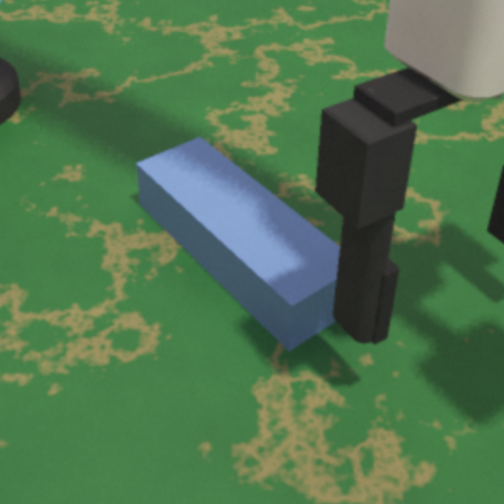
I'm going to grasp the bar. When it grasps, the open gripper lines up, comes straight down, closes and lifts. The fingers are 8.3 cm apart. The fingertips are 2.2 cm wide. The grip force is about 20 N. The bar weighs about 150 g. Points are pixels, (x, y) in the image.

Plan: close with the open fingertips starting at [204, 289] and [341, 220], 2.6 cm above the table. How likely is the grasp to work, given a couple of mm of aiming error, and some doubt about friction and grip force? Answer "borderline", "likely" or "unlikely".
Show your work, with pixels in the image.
Way in: clear.
The fingers overlap it by 0.3 cm from their tips.
Width at the pads: 4.2 cm
Once gripped, the pads press on it head-on.
Weight: about 150 g
Center of mass: [239, 231], 3.3 cm horizontally from the middle of where it's gripped
The pads can hold that.
Answer: likely
